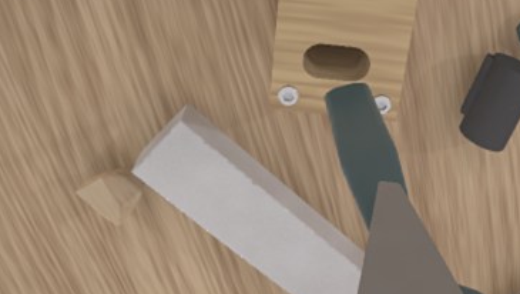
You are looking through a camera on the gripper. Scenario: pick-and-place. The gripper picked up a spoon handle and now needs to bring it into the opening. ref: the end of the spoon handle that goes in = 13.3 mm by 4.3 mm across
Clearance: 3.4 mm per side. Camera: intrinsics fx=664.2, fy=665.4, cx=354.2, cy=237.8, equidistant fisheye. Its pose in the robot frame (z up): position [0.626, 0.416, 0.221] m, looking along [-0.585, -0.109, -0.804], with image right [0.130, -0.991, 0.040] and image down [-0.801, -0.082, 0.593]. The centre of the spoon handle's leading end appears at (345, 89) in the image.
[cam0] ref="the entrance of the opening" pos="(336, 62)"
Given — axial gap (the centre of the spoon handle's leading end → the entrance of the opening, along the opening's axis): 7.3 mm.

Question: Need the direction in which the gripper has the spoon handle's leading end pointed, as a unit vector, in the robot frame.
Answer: [-0.08, 0.08, -0.99]
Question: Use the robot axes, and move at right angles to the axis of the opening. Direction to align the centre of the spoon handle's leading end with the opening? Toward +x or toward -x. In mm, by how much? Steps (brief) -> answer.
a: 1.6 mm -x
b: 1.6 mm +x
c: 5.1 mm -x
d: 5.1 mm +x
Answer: Move to the right ≈ -2.2 mm, along [0.17, -0.99, 0.00]
Move further from the camera ≈ -5.5 mm, along [-0.99, -0.17, 0.00]
x: -2.2 × 0.17 + -5.5 × -0.99 = 5.1 mm
Answer: d
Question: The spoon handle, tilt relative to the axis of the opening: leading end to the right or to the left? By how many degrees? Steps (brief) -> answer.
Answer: Leading end at (345, 89)
50 mm back along its center line: (370, 164)
If it were straight, that would be at (351, 178)
The difference has a component of 20.0 px to the right
At about 4.5 px/mm, that's 20.0 / 4.5 = 4.4 mm
Its back end leans asin(4.4 / 50) = 5° that way, so its leading end points to the left
Answer: left, 5°
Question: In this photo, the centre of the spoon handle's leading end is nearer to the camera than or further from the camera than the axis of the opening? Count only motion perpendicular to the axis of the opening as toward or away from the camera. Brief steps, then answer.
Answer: Leading end at (345, 89), opening at (336, 62)
Gap along the axis ≈ 7.3 mm
Pushed straight in, it lands at (344, 79)
Its miss has a component of 17.1 px further from the camera
Scale that way ≈ 3.11 px/mm
Offset = 17.1 / 3.11 = 5.5 mm
Answer: further
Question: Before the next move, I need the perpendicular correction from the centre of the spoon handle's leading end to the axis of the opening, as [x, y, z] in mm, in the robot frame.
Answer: [5.0, 3.1, 0.0]
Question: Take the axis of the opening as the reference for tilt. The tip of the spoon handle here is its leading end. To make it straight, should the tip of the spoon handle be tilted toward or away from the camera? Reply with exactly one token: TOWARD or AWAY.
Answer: TOWARD
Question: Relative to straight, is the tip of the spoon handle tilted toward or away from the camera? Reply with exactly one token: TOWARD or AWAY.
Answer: AWAY
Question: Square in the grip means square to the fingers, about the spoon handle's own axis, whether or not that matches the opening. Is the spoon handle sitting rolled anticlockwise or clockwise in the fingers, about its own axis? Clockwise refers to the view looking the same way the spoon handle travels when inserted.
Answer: anticlockwise
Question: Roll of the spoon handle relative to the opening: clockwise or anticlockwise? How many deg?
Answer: anticlockwise, 21°
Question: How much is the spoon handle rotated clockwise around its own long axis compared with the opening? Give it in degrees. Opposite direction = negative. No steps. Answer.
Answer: -21
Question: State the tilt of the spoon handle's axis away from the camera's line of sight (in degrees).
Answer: 21°
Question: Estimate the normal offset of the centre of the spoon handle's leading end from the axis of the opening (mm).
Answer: 5.9 mm
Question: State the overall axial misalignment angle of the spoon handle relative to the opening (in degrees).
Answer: 6°
